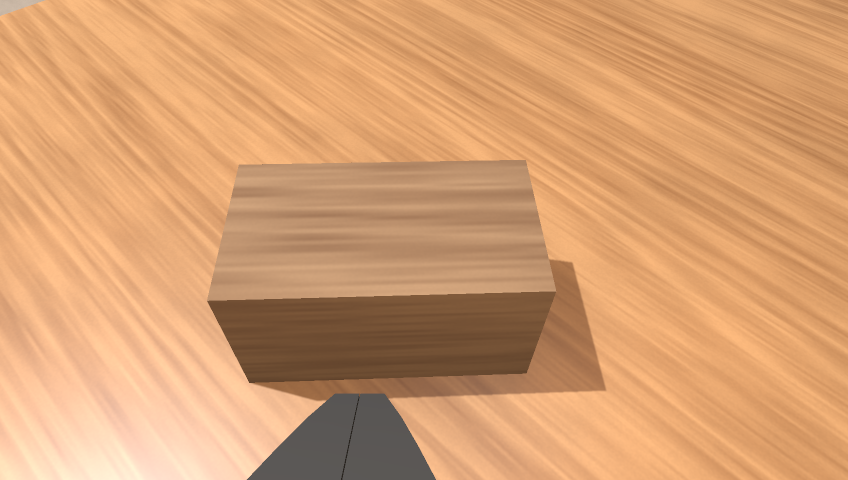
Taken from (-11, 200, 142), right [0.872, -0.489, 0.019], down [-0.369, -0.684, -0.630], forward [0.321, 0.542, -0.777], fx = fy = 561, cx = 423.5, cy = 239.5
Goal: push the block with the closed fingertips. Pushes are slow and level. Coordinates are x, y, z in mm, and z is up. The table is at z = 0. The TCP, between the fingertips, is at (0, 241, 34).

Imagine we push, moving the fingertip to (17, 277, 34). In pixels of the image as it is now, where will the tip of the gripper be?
(360, 261)

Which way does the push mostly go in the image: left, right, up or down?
up

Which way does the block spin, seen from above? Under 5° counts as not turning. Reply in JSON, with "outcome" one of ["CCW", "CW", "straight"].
{"outcome": "CW"}

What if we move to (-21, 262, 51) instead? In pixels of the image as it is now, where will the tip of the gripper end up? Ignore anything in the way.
(199, 342)

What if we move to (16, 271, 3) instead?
(375, 346)
